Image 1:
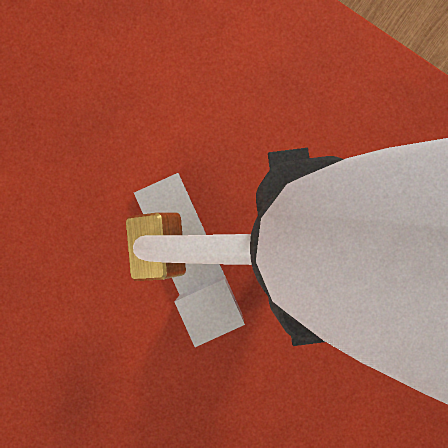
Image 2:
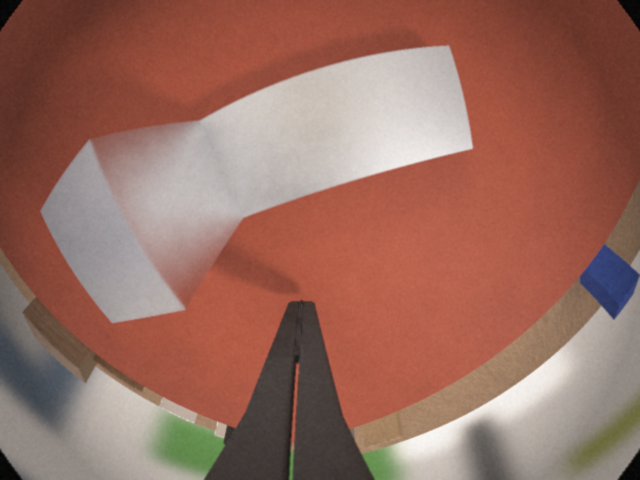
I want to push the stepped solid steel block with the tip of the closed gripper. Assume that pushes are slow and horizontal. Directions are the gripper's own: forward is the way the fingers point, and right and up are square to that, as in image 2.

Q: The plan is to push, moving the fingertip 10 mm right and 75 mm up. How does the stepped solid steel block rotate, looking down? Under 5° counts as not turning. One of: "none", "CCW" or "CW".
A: CCW
